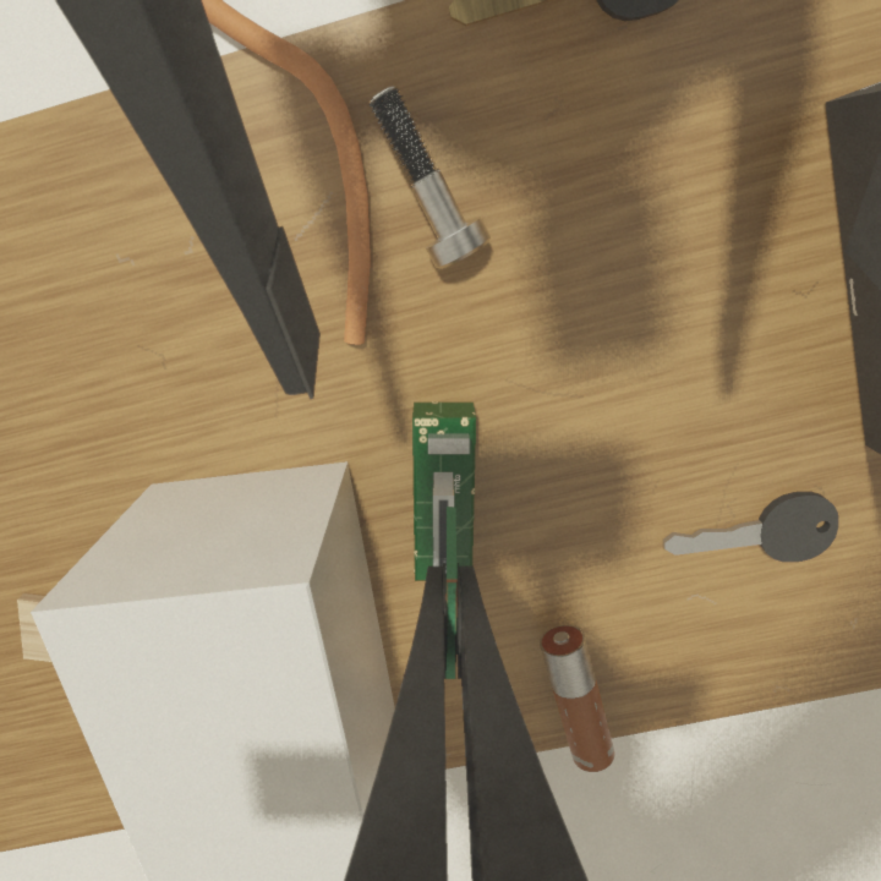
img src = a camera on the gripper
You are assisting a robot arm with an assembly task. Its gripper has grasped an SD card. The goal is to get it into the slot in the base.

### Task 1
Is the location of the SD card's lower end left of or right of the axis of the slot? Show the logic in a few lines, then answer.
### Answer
Leading end at [450, 550], slot at [443, 543]
Gap along the axis ≈ 4.4 mm
Pushed straight in, it lands at [450, 540]
Its miss has a component of 7.0 px right
Scale that way ≈ 3.95 px/mm
Offset = 7.0 / 3.95 = 1.8 mm
Final answer: right

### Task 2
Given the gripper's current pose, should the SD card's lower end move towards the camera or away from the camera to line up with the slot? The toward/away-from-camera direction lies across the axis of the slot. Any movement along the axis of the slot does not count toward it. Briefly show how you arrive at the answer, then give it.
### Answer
Leading end at [450, 550], slot at [443, 543]
Gap along the axis ≈ 4.4 mm
Pushed straight in, it lands at [450, 540]
Its miss has a component of 2.1 px towards the camera
Scale that way ≈ 3.45 px/mm
Offset = 2.1 / 3.45 = 0.6 mm
Final answer: away
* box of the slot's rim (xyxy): [438, 500, 448, 583]
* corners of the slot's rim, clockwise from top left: [438, 500], [448, 500], [448, 583], [438, 583]
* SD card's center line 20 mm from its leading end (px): [451, 597]
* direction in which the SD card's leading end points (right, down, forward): [0.02, -0.38, 0.93]
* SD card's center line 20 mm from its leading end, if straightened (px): [452, 597]
